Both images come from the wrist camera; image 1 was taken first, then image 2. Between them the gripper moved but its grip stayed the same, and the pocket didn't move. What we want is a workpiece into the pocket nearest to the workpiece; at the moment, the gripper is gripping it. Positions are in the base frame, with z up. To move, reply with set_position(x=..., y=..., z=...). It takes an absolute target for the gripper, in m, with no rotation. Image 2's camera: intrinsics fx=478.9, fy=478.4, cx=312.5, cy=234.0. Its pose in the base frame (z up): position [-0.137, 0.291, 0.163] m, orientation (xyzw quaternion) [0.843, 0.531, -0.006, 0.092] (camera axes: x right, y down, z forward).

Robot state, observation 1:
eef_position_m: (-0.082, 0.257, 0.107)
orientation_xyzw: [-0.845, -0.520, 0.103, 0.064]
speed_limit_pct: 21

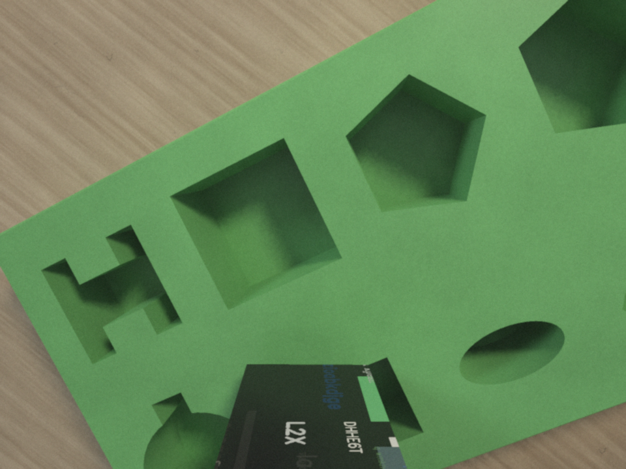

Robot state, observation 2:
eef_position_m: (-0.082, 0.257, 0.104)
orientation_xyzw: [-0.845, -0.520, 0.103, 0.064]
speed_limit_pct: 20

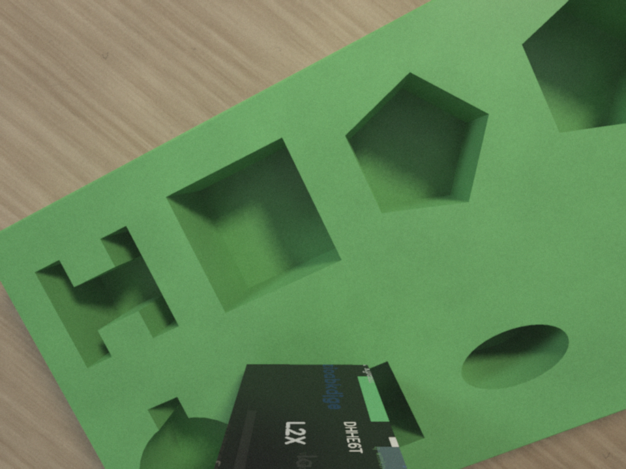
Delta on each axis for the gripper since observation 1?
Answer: (0.000, 0.000, -0.003)

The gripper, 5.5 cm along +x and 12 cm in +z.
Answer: set_position(x=-0.027, y=0.257, z=0.224)
